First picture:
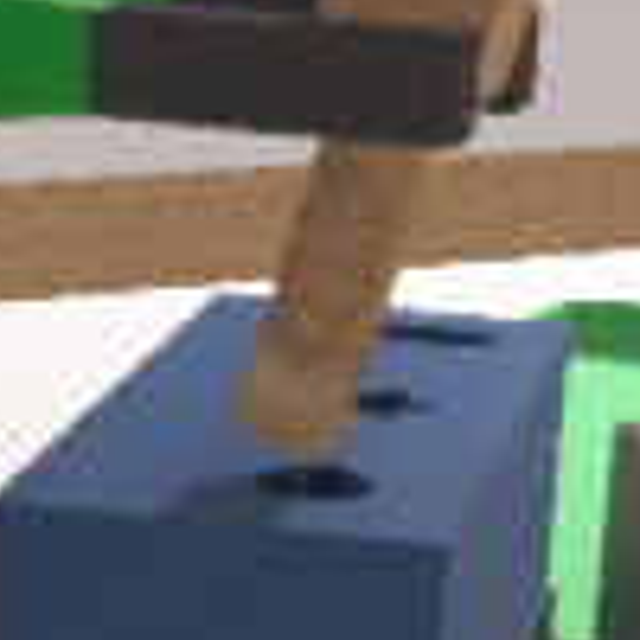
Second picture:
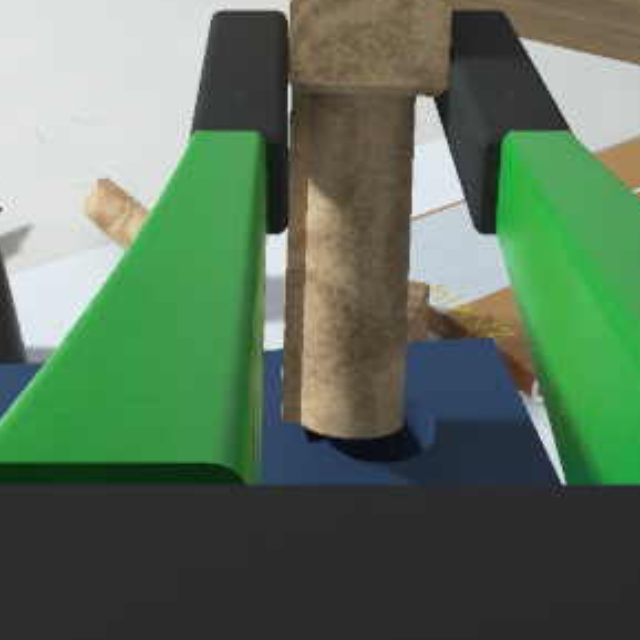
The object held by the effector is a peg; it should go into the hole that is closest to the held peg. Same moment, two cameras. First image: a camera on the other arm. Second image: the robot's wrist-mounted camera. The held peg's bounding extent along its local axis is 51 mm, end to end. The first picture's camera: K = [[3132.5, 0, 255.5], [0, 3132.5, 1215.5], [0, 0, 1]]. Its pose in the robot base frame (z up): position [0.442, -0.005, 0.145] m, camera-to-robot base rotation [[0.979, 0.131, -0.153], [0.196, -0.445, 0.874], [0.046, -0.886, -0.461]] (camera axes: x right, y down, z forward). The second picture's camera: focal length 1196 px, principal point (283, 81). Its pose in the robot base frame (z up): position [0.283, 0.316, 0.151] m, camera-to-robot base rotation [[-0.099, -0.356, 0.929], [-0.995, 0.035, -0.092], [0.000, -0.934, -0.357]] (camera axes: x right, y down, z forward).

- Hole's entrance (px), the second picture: (378, 425)
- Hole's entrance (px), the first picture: (312, 483)
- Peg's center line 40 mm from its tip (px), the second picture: (363, 43)
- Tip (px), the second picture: (350, 418)
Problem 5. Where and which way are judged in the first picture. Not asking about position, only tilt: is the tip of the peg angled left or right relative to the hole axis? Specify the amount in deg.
Left, 15 deg
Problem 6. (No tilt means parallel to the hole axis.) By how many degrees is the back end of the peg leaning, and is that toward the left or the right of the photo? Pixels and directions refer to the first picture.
15°, toward the right.
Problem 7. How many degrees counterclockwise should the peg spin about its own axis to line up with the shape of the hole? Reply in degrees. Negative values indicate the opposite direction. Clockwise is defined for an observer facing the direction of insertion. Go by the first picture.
6
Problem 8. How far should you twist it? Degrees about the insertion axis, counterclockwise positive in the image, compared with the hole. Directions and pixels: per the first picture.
+6
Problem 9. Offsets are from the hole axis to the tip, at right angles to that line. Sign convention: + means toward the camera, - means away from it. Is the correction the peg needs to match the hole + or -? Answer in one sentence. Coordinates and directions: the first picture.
The correction is +.
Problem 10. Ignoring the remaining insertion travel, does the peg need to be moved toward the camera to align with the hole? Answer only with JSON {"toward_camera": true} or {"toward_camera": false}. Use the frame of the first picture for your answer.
{"toward_camera": true}
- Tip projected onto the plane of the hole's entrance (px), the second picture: (350, 448)
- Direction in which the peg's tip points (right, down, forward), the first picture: [-0.30, 0.79, 0.54]
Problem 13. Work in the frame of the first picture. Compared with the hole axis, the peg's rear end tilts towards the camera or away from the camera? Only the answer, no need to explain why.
Towards
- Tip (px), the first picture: (285, 432)
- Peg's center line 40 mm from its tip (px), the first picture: (420, 28)
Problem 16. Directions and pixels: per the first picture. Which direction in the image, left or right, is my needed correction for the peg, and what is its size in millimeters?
Right, 3.0 mm
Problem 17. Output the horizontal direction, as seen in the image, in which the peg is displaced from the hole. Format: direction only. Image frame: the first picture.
left
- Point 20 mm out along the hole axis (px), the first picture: (324, 273)
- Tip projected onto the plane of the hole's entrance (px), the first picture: (283, 471)
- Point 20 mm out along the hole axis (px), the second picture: (383, 266)
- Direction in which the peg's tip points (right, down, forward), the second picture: [-0.03, 1.00, 0.08]
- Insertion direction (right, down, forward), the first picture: [-0.05, 0.89, 0.46]
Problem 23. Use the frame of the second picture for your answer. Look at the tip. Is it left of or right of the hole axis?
Left
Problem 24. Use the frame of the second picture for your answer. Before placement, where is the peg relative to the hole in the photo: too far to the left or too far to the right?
It's too far to the left.
